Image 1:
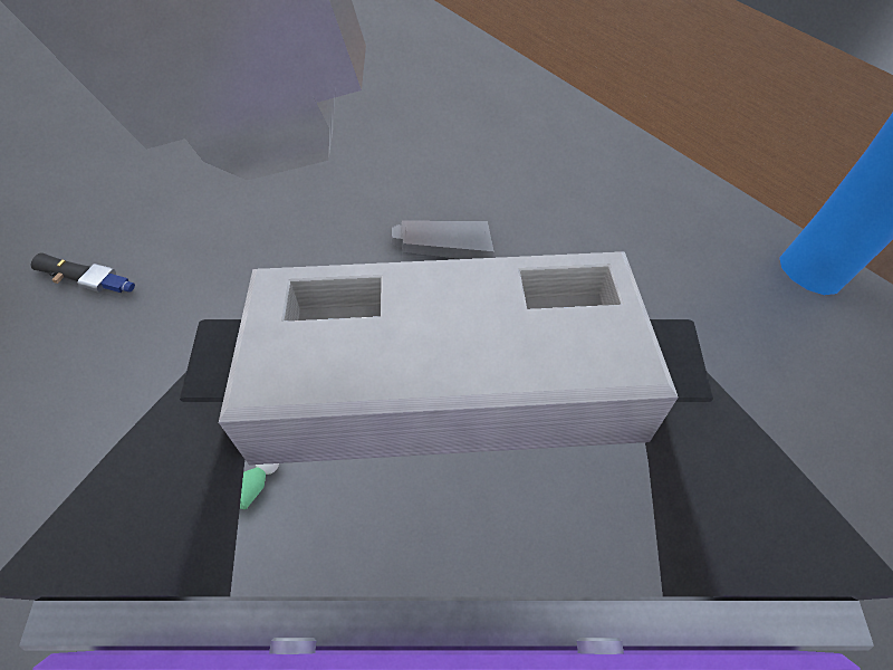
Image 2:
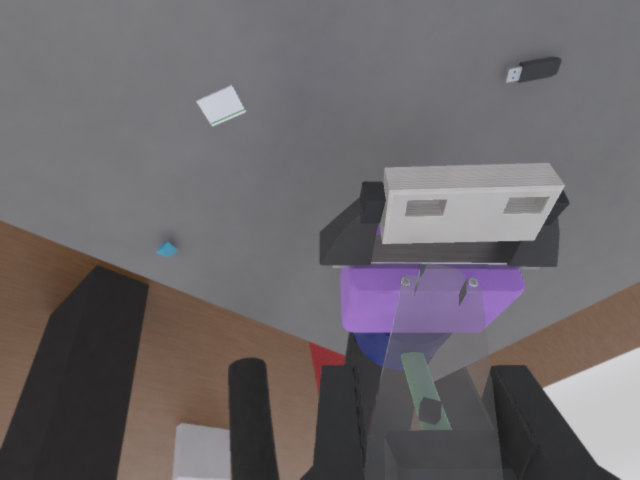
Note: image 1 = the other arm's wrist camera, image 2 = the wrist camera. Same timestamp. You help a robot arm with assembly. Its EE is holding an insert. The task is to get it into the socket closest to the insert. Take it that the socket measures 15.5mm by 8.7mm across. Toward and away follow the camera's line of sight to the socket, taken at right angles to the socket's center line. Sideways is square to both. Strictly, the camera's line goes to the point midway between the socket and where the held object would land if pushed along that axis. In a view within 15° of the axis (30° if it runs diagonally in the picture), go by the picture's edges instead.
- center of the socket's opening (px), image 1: (333, 297)
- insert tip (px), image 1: (290, 154)
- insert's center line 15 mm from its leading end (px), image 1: (215, 30)
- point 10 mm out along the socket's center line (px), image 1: (322, 253)
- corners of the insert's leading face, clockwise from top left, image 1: (255, 149), (332, 129), (328, 160), (247, 180)
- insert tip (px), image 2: (440, 270)
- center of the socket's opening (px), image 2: (425, 208)
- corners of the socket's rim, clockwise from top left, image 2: (407, 200), (447, 199), (443, 216), (404, 217)
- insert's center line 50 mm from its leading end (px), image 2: (431, 418)
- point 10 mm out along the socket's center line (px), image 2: (430, 226)
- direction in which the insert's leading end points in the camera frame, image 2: [0.25, -0.75, 0.62]
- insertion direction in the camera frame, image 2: [0.00, -0.73, 0.68]
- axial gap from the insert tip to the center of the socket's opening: 29.0 mm
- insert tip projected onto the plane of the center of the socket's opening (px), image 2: (424, 214)
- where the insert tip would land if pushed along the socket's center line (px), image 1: (333, 311)

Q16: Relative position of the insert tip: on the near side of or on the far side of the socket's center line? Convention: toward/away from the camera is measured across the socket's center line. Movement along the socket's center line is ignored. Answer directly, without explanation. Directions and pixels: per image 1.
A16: near side

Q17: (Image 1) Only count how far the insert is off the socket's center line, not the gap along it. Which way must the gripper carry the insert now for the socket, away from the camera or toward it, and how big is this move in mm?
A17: Away from the camera, 2.9 mm.

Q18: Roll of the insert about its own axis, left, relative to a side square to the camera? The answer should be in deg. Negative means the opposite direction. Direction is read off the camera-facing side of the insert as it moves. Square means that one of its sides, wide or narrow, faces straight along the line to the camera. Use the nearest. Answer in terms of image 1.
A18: 26

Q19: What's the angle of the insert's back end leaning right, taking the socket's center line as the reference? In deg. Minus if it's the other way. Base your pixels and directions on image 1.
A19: -15

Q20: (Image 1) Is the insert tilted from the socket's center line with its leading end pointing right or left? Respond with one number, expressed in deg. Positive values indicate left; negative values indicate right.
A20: -15

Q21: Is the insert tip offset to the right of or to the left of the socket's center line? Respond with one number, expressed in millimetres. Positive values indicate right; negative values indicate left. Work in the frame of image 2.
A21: -0.9
